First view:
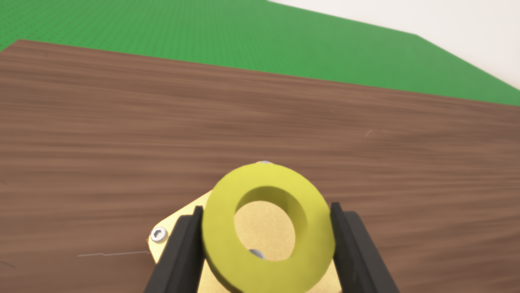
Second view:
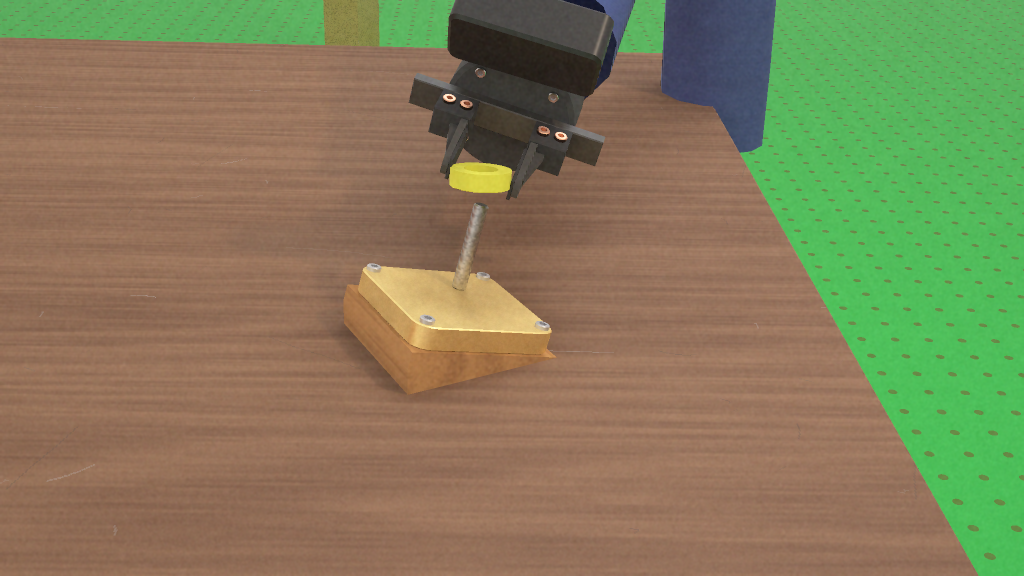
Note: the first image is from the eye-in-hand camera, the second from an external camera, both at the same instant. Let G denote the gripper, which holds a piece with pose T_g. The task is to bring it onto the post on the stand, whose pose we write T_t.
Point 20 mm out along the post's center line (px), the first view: (250, 235)
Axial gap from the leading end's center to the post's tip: 8.4 mm

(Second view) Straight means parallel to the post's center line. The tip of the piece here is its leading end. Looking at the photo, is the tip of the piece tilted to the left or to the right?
To the right.

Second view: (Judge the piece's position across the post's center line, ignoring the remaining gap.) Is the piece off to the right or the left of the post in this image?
The left

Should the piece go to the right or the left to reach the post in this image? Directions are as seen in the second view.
The right
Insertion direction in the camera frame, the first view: [-0.01, 0.62, 0.78]
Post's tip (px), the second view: (481, 204)
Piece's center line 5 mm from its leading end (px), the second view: (480, 174)
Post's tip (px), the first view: (252, 262)
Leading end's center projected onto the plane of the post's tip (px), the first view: (262, 243)
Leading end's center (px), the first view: (263, 232)
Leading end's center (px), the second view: (480, 186)
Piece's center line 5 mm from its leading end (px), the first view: (268, 224)
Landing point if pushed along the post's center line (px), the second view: (474, 205)
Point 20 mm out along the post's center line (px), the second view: (493, 159)

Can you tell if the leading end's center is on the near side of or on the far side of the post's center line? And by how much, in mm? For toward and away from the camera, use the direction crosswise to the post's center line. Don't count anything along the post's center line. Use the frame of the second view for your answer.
Near side, 4.1 mm

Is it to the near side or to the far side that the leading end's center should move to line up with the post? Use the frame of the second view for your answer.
Far side

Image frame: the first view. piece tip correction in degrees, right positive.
12
